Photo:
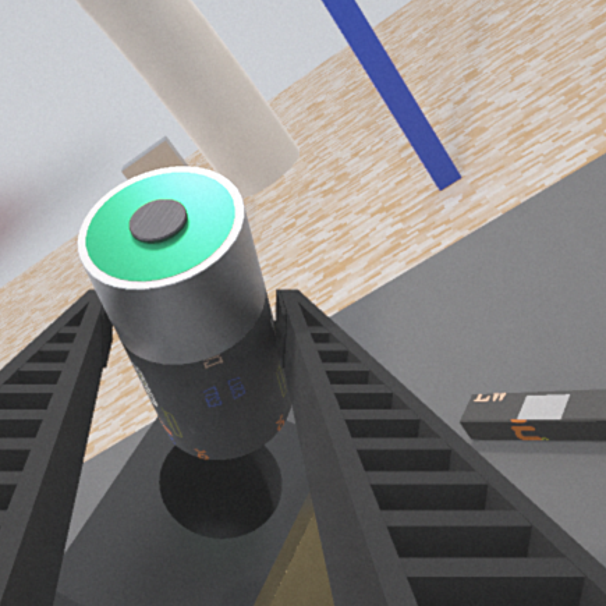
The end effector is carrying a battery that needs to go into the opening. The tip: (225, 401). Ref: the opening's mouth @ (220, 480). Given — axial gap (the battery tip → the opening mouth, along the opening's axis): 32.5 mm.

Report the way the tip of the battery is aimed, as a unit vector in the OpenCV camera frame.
[0.24, 0.65, 0.72]

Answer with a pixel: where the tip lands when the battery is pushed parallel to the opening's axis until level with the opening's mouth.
(222, 468)

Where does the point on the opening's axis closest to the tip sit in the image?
(224, 413)

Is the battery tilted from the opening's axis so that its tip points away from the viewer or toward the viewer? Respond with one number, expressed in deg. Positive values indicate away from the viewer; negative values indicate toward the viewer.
1

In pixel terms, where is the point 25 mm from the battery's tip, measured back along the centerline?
(202, 338)

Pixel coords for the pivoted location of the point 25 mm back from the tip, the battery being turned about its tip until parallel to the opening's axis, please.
(229, 336)

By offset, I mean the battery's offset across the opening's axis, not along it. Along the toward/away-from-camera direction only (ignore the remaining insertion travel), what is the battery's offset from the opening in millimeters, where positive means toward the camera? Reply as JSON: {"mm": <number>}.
{"mm": -4}

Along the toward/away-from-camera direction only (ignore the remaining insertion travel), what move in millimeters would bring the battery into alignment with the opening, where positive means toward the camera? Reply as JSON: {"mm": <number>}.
{"mm": 4}

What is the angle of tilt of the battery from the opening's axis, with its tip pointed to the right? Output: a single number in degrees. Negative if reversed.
14
